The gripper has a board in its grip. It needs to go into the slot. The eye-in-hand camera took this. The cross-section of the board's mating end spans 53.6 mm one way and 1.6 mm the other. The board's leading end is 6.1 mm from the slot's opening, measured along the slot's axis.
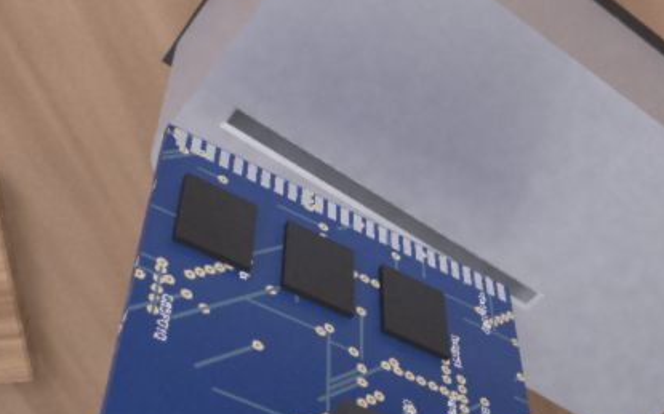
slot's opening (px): (392, 216)
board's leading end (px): (346, 213)
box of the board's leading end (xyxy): [169, 124, 504, 291]
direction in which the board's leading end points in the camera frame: [-0.03, -0.65, 0.76]
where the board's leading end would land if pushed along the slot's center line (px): (346, 188)

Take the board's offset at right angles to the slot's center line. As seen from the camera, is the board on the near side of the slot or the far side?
near

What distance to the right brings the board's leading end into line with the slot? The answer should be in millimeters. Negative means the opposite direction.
6.4

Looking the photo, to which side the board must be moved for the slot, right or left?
Right

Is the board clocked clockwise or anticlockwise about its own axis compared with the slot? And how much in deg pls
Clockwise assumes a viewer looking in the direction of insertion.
anticlockwise, 6 degrees

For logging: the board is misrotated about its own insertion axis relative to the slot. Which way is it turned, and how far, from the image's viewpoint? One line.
counterclockwise 6 degrees
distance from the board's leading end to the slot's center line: 8.2 mm
